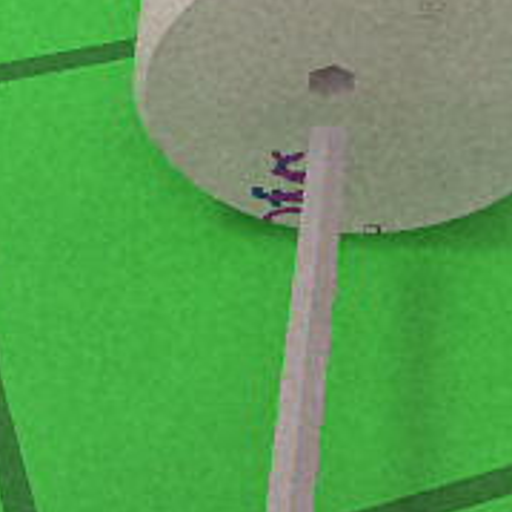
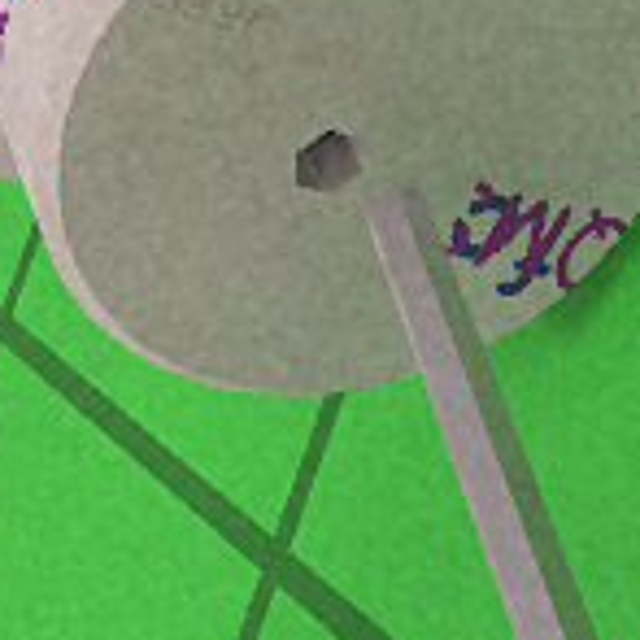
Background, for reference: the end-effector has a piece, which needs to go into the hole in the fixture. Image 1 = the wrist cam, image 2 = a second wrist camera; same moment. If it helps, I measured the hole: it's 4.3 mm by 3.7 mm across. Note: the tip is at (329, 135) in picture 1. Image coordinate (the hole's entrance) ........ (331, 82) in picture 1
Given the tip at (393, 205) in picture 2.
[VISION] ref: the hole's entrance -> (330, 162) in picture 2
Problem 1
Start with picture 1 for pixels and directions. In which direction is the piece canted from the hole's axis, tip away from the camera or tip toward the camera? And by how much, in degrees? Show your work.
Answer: If it were straight, the piece would be seen about 50° from end-on
It's seen about 47° from end-on
Its tail end leans 50 - 47 = 3° toward the camera, so its tip points away from the camera
Final answer: Away, 3°

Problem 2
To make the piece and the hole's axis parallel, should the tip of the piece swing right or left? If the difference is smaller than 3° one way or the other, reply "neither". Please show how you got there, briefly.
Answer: Tip at (329, 135)
30 mm back along its center line: (295, 458)
If it were straight, that would be at (330, 474)
The difference has a component of 34.5 px left
At about 14.72 px/mm, that's 34.5 / 14.72 = 2.3 mm
Its tail end leans asin(2.3 / 30) = 4° that way, so its tip points right
Final answer: Left

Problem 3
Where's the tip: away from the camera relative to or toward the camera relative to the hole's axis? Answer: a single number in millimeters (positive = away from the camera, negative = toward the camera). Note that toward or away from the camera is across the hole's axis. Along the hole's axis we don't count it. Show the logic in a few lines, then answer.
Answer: Picture 1: tip at (329, 135), hole at (331, 82)
Picture 2: tip at (393, 205), hole at (330, 162)
Let g be the gap along the axis, d the offset away from picture 1's camera, and s the offset to the right in picture 1
s ≈ -0.2 mm
In picture 1 it looks 4.2 mm out along the axis: 0.75 g + 0.66 d = 4.2
In picture 2 it looks 1.9 mm across the axis (right is positive): 0.71 d + 0.71 s = 1.9
Solving: g = 3.1 mm, d = 2.9 mm
Final answer: 2.9

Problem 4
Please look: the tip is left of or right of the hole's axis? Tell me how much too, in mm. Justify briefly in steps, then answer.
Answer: Tip at (329, 135), hole at (331, 82)
Gap along the axis ≈ 3.1 mm
Pushed straight in, it lands at (329, 105)
Its miss has a component of 2.1 px left
Scale that way ≈ 12.24 px/mm
Offset = 2.1 / 12.24 = 0.2 mm
Final answer: Left, 0.2 mm

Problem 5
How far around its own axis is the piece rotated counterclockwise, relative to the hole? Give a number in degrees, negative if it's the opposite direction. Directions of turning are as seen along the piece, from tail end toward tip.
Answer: 4

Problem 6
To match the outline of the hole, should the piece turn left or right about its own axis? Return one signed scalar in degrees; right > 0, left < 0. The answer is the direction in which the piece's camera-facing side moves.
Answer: 4
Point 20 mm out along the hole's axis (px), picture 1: (332, 289)
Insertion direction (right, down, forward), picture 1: [-0.01, -0.75, 0.67]
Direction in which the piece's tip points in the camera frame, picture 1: [0.07, -0.70, 0.71]
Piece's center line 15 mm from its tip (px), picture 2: (464, 394)
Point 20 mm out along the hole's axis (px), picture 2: (456, 394)
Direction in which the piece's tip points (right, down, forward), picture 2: [-0.36, -0.56, 0.75]
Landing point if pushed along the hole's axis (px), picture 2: (375, 172)
